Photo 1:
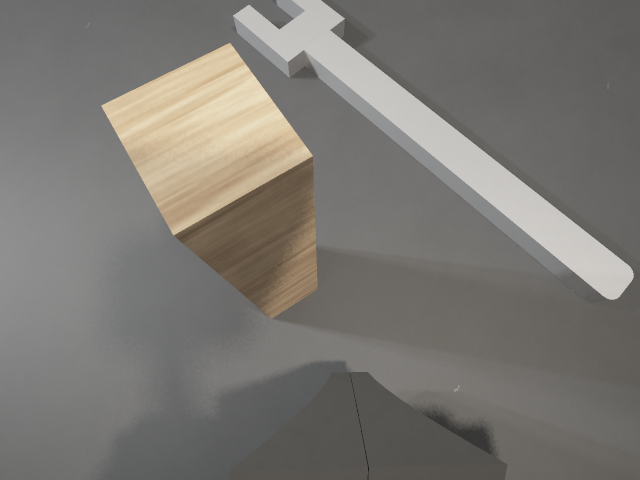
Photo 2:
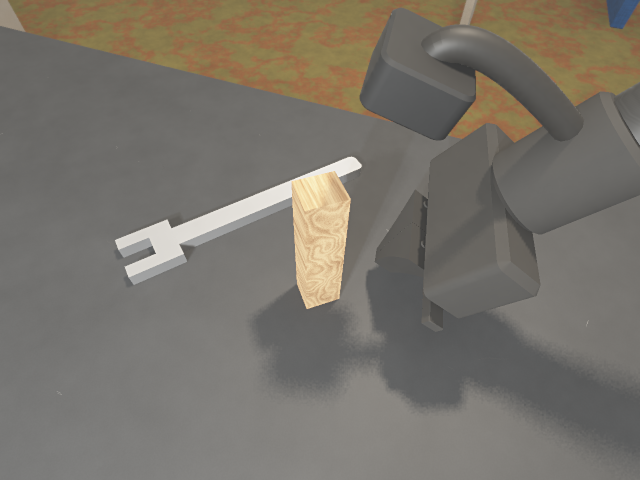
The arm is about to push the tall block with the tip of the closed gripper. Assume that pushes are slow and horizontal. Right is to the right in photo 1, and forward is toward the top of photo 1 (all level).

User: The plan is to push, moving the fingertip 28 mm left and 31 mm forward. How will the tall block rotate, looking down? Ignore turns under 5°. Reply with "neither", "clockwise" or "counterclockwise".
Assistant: clockwise

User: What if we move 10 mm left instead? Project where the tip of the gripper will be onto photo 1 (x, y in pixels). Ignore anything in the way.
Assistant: (319, 390)

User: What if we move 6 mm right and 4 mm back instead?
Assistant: (367, 401)
